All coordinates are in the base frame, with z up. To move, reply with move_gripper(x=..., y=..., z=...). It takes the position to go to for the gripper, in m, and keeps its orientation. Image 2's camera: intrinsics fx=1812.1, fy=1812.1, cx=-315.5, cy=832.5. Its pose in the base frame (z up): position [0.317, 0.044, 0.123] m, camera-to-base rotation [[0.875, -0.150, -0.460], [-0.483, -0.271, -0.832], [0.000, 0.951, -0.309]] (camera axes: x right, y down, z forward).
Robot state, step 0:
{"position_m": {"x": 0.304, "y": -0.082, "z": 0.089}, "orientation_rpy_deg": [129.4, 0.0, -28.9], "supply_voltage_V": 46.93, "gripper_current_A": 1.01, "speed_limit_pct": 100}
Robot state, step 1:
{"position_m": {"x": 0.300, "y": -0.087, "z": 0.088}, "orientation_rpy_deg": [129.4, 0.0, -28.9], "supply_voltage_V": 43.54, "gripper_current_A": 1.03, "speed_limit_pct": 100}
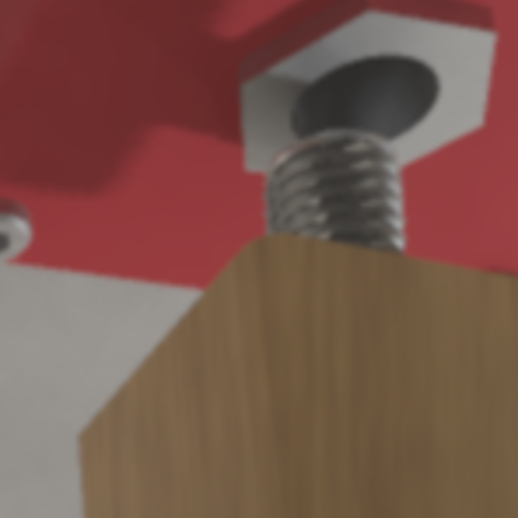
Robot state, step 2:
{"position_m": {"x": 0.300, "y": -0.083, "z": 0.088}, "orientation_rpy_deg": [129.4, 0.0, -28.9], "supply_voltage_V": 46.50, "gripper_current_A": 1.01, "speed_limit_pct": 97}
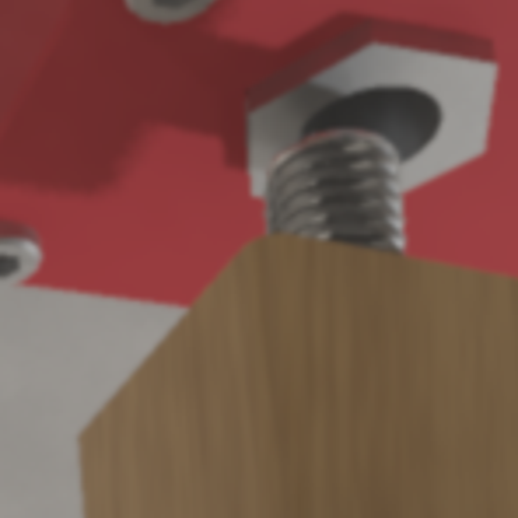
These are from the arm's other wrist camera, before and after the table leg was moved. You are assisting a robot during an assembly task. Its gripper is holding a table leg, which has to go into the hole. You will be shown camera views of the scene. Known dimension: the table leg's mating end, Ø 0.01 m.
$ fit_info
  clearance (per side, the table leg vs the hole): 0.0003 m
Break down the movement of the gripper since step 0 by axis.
{"x": -0.004, "y": -0.001, "z": -0.001}
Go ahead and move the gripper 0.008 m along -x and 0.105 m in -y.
move_gripper(x=0.292, y=-0.188, z=0.088)
